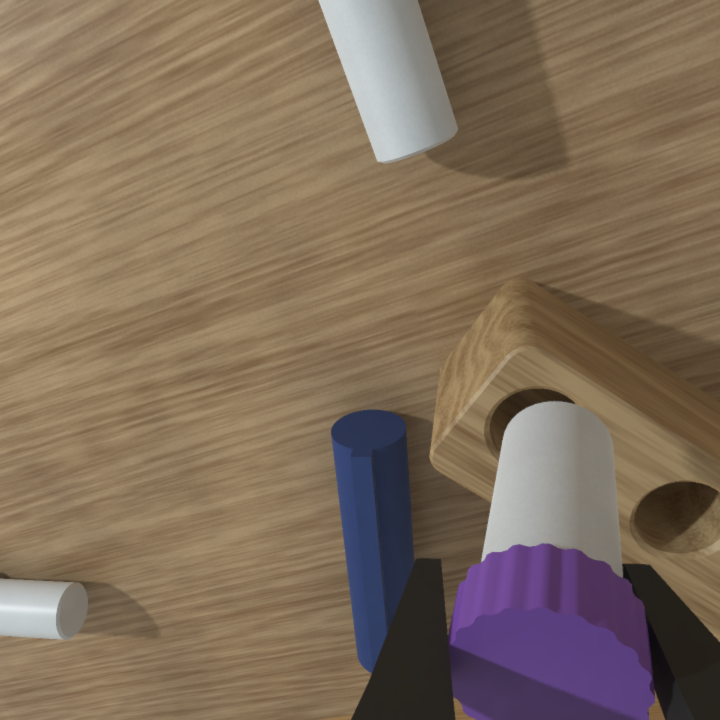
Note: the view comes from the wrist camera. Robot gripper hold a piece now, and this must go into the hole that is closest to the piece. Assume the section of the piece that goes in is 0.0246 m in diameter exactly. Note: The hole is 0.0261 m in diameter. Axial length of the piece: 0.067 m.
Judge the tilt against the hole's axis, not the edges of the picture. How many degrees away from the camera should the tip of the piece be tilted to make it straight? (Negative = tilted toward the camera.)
-2°
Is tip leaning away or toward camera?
away
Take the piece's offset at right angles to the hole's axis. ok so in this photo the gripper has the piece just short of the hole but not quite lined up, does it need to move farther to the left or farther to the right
farther to the left
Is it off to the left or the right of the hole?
right
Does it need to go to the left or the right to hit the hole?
left
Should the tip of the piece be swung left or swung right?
It should be swung left.
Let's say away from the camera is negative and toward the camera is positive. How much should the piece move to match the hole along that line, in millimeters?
-13.9 mm
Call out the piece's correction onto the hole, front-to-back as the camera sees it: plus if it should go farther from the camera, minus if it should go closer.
+13.9 mm
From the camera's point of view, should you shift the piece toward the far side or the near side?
The far side
